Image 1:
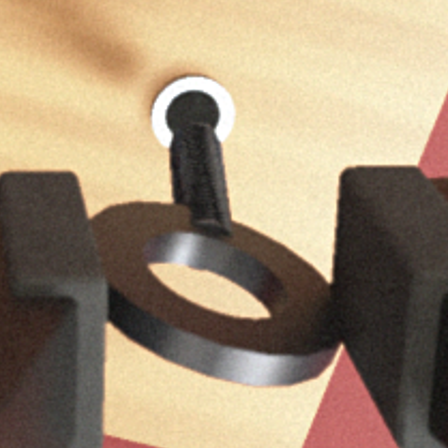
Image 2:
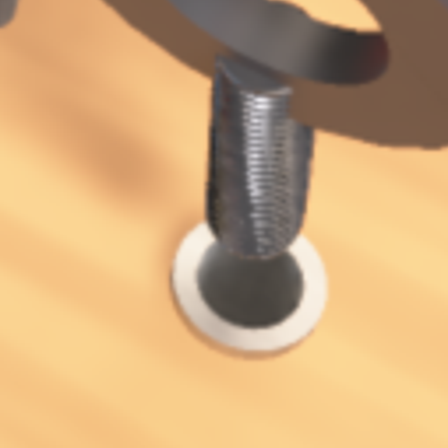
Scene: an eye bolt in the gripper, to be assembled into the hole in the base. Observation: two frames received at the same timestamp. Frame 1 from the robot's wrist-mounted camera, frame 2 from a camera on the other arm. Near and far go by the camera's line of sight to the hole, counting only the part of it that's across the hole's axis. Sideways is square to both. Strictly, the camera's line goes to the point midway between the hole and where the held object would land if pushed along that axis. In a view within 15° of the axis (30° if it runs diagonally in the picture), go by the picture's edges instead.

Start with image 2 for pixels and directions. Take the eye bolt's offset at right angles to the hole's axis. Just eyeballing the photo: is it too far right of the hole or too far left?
It's too far left.

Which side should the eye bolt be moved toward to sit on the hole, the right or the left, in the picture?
right

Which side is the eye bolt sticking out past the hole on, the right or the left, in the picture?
left

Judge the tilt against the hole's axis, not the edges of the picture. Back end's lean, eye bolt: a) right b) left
b

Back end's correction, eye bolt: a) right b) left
a

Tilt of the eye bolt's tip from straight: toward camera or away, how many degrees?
Away, 6°

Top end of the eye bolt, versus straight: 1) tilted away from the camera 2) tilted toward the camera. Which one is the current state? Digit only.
2

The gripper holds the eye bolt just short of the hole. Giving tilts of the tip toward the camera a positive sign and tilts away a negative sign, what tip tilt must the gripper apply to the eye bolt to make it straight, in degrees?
+6°
